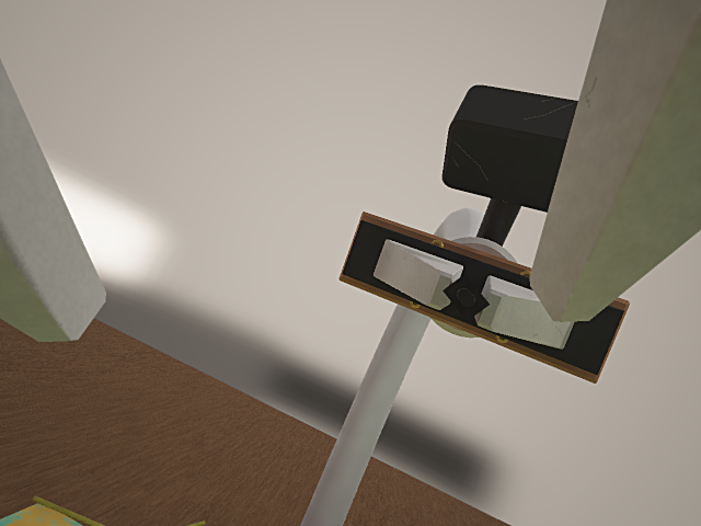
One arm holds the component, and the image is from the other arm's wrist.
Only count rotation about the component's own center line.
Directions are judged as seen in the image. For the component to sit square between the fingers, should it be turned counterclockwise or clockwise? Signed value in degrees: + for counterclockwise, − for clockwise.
31.3
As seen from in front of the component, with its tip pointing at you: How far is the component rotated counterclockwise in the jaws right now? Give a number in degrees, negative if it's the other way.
-31.3
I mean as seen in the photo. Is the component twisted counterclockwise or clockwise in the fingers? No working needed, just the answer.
clockwise
